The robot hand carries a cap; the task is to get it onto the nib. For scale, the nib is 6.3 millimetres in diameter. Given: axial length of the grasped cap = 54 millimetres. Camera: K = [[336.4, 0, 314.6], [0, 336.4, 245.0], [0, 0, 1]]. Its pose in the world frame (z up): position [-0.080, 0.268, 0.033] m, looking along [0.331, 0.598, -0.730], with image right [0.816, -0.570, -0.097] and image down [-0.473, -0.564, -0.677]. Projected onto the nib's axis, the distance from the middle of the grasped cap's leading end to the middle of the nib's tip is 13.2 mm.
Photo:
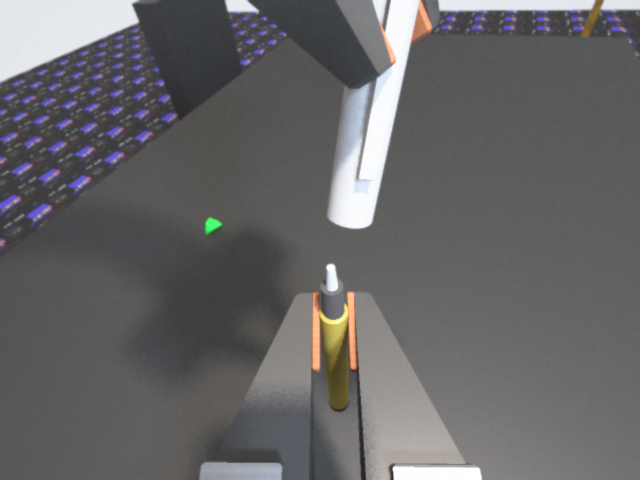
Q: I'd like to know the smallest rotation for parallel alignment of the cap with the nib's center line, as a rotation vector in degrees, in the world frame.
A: [8, -18, 0]
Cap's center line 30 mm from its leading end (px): (377, 58)
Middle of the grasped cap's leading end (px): (349, 218)

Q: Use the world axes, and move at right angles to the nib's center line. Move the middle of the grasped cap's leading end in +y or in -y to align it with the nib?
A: +y

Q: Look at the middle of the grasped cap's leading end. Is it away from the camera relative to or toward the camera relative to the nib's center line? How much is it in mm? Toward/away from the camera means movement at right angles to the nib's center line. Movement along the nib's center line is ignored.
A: Away, 2.5 mm

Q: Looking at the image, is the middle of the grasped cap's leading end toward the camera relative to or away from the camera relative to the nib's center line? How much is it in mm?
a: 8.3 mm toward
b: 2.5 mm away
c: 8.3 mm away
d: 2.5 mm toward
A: b
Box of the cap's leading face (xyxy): [326, 208, 371, 229]

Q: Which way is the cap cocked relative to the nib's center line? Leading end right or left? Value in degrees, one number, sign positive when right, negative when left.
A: -10

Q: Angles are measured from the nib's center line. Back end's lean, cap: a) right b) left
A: a
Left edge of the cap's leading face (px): (326, 215)
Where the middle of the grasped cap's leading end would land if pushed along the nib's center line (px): (349, 258)
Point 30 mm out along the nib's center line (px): (324, 157)

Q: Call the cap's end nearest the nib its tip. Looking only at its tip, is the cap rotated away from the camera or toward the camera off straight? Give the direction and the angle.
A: Toward the camera, 17°

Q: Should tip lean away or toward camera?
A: away

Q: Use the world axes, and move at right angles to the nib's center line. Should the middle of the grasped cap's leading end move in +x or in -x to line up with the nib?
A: -x

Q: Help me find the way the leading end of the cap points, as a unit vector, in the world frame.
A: [-0.33, -0.12, -0.94]
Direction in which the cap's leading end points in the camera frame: [-0.11, 0.86, 0.50]
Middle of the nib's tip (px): (330, 267)
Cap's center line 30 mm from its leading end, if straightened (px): (349, 69)
